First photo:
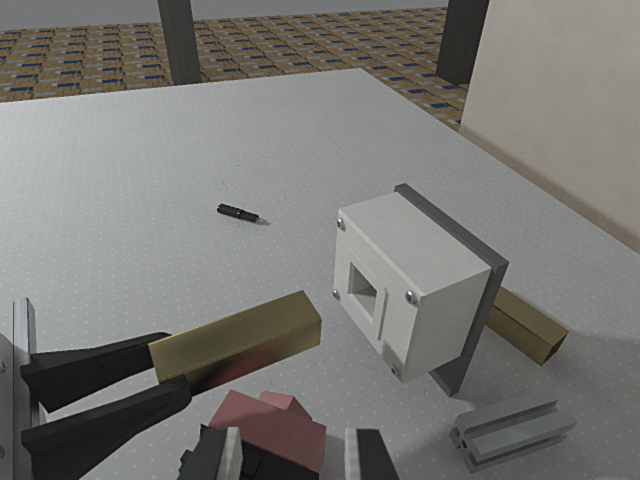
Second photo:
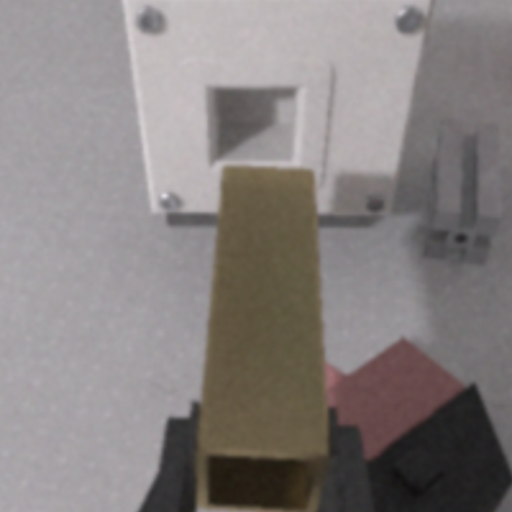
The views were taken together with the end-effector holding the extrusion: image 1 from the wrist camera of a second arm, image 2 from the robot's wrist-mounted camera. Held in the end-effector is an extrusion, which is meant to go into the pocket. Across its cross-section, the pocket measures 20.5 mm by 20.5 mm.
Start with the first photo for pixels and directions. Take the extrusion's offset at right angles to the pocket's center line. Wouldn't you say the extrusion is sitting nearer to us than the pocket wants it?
Yes

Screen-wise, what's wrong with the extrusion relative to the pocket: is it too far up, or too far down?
It's too far down on the screen.
